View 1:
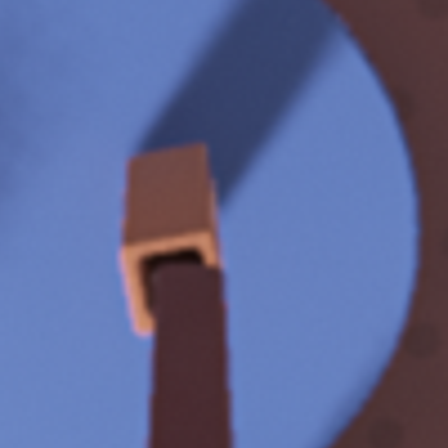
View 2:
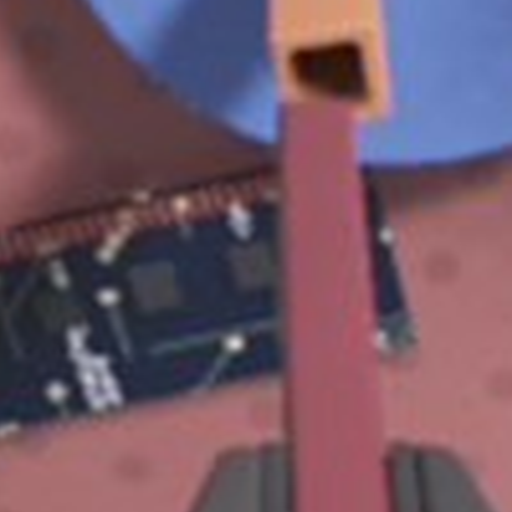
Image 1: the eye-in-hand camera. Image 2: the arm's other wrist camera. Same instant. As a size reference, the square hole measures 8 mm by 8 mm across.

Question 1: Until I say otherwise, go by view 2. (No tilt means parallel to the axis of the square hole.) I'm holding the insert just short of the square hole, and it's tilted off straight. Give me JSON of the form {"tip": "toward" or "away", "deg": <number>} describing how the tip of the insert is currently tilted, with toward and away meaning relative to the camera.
{"tip": "away", "deg": 1.7}
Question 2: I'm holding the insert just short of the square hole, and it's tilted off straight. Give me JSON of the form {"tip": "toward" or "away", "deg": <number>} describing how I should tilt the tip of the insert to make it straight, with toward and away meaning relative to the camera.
{"tip": "toward", "deg": 1.7}
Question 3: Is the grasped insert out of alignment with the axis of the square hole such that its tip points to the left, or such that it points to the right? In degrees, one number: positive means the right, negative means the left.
-0.8
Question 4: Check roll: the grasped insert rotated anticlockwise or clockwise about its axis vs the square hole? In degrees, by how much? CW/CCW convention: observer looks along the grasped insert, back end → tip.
Clockwise, 10.1°
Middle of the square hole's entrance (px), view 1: [174, 282]
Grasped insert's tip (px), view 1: [190, 298]
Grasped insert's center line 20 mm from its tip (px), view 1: [190, 358]
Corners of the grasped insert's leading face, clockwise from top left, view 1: [154, 264], [225, 264], [225, 332], [155, 332]
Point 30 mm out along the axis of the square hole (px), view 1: [176, 361]
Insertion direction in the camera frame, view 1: [-0.01, -0.40, 0.91]
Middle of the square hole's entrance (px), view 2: [329, 78]
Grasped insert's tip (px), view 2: [313, 134]
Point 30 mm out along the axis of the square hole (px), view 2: [335, 220]
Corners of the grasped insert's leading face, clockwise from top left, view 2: [275, 99], [353, 99], [351, 169], [275, 169]
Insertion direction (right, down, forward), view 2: [0.01, -0.53, 0.85]
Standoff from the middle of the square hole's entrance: 10.6 mm
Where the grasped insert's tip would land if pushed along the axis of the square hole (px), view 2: [312, 87]
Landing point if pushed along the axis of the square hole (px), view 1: [189, 273]
